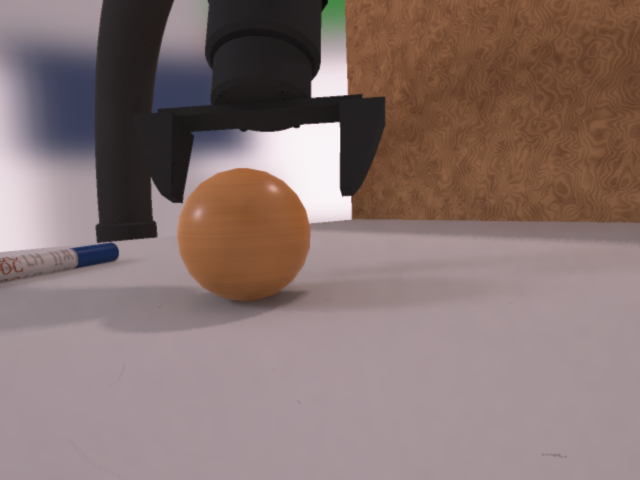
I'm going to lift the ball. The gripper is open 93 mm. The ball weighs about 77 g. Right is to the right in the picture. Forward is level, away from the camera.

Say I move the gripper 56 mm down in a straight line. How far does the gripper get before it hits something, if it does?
About 47 mm
